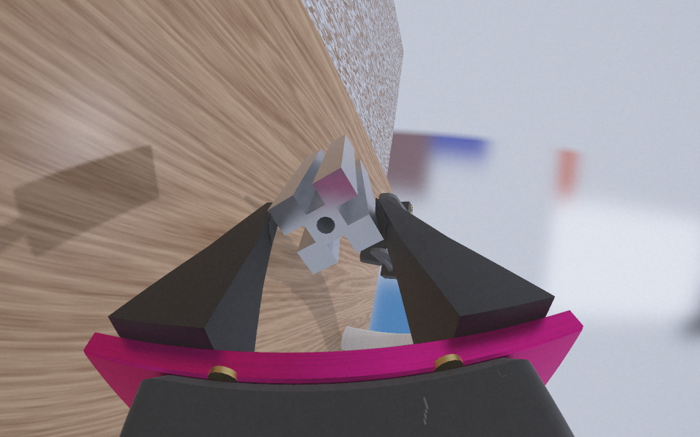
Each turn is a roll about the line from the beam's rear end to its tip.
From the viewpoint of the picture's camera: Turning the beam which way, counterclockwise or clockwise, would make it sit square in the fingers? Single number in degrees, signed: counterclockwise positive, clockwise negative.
-29.7
